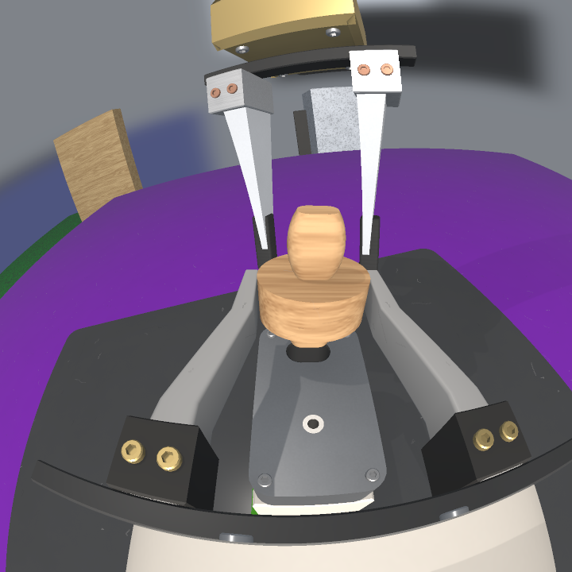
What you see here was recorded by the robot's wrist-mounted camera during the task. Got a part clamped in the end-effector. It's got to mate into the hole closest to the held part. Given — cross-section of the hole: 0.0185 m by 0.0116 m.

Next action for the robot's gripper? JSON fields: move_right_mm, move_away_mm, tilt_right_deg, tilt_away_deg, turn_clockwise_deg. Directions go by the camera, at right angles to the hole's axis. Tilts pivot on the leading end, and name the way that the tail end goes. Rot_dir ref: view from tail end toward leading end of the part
{"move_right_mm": 0.0, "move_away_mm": 0.0, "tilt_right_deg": 0, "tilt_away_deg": 0, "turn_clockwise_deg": 0}
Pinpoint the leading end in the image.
[309, 339]
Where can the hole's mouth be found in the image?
[308, 351]
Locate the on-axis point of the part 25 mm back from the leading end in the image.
[312, 292]
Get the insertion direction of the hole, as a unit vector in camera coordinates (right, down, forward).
[0.00, 0.81, 0.59]
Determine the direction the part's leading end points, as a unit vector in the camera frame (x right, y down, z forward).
[0.00, 0.81, 0.59]
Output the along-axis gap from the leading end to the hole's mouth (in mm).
7 mm
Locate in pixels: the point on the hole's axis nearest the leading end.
[309, 339]
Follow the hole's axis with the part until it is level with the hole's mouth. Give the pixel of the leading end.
[308, 351]
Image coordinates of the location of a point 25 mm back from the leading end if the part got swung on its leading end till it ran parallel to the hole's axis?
[312, 292]
